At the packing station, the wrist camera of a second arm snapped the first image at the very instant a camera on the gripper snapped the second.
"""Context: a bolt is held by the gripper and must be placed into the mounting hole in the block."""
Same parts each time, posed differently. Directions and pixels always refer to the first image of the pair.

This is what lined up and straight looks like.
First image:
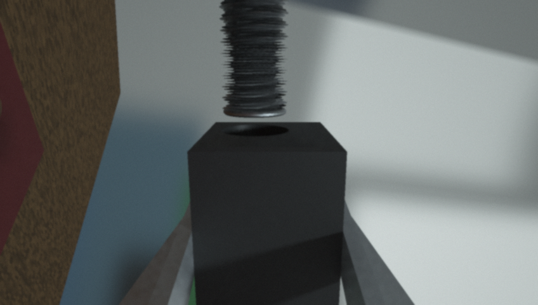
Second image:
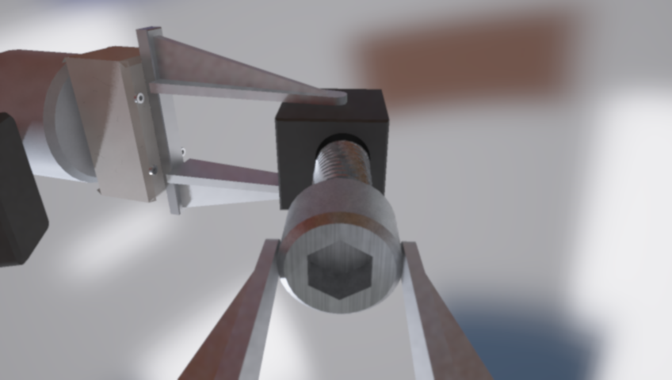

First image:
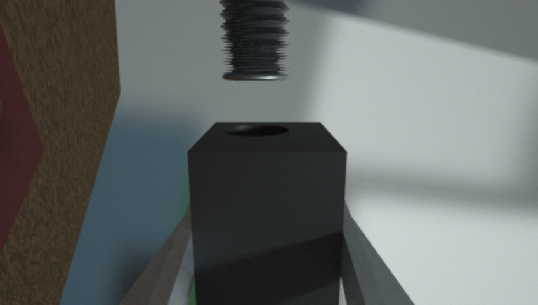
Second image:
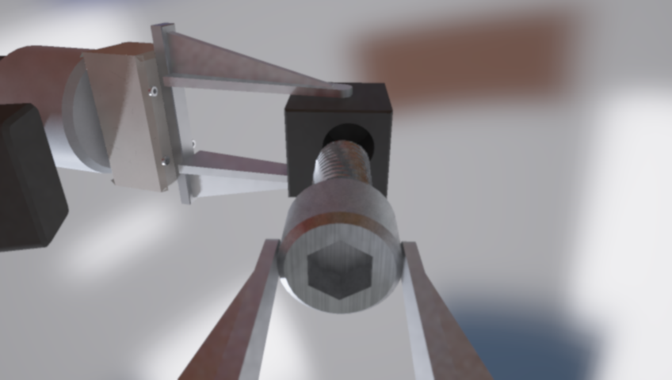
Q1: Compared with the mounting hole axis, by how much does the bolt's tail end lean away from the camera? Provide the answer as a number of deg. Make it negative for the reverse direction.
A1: 0

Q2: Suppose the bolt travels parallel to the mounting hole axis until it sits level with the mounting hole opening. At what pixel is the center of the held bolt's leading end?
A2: (256, 131)

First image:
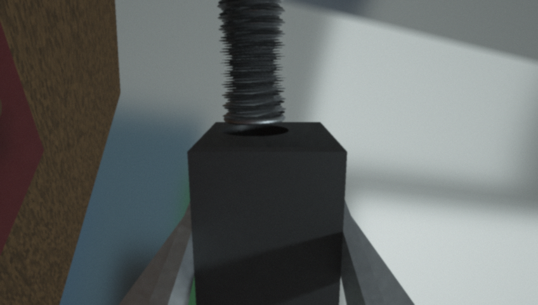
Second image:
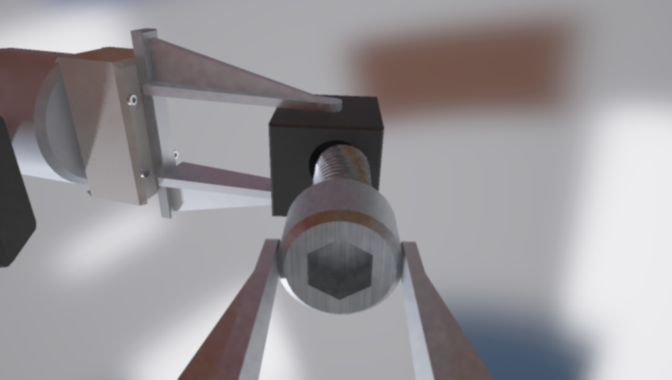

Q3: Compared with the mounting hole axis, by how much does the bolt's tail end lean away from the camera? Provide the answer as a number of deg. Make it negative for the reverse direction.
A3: 0

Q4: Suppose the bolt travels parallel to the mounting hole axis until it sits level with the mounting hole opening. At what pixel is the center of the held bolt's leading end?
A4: (254, 128)
